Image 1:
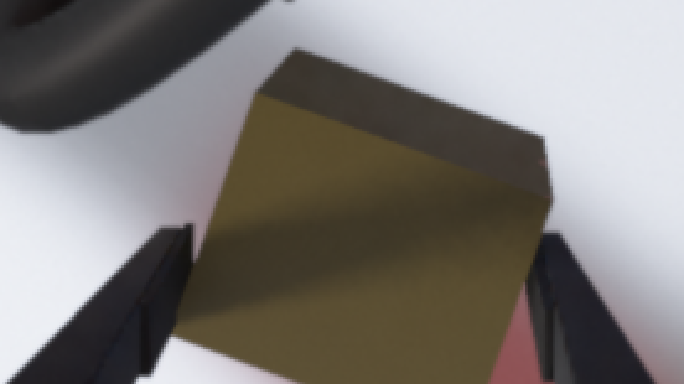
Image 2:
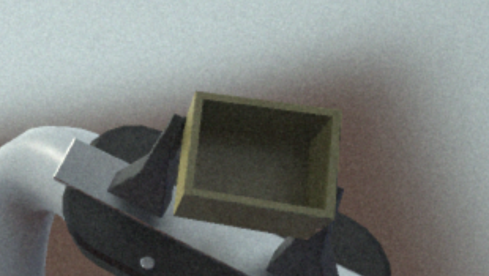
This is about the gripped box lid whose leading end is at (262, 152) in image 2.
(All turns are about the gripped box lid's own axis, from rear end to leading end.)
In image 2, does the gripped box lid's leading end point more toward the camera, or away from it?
toward

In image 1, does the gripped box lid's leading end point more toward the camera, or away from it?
away

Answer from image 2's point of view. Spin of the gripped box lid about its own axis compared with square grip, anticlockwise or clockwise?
anticlockwise

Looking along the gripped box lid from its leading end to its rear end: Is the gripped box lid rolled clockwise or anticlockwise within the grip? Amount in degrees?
anticlockwise, 18.8 degrees
